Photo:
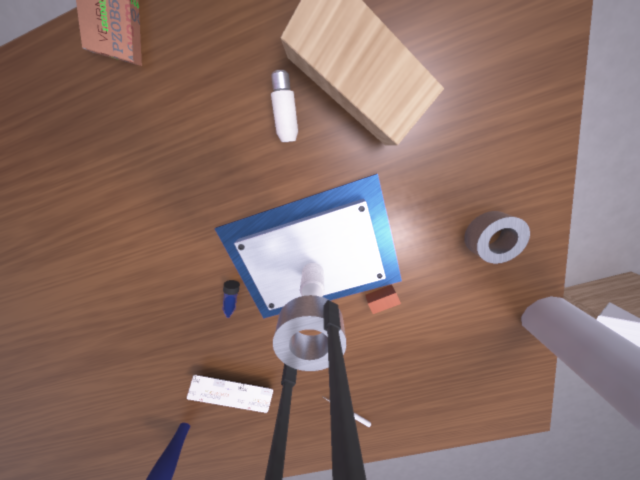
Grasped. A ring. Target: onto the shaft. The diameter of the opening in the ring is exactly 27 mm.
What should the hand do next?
It's lined up and straight, so slide it straight on.

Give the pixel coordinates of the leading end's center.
(310, 321)

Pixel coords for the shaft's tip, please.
(312, 291)

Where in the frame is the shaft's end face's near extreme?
(312, 282)

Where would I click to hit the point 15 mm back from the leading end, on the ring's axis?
(310, 337)

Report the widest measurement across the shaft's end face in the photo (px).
21

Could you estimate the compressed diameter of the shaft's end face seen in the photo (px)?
17

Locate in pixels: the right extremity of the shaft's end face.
(322, 292)

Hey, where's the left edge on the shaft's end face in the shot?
(301, 291)

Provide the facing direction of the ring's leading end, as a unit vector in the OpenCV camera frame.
[0.00, -0.38, 0.92]

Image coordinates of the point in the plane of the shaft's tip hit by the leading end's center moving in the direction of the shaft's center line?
(312, 291)
